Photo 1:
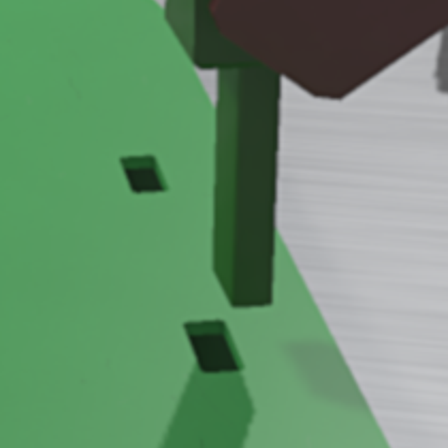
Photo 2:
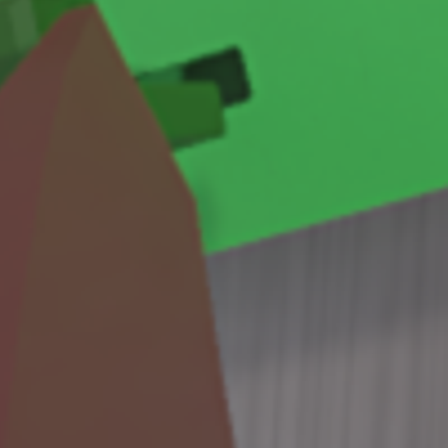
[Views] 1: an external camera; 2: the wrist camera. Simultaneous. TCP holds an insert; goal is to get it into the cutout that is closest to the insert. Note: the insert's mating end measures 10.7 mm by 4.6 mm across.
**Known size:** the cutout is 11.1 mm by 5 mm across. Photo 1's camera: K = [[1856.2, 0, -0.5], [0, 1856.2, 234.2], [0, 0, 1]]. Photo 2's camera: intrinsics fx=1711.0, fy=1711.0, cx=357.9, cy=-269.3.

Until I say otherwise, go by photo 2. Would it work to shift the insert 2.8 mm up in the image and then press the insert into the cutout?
No. Swing the insert's rear end 4° away from the camera, pivoting on its tip. Then make that move, and guide it straight in.
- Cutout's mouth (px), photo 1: [213, 345]
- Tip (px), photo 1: [241, 285]
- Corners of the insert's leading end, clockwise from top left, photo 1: [210, 266], [250, 263], [274, 305], [231, 309]
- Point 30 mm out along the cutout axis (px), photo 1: [223, 99]
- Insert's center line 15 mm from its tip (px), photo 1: [245, 158]
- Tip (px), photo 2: [162, 125]
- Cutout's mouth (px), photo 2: [189, 88]
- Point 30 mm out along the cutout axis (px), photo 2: [26, 98]
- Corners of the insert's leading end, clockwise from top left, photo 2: [97, 115], [215, 80], [229, 135], [109, 170]
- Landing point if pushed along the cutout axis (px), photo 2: [197, 121]
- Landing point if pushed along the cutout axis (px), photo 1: [238, 344]
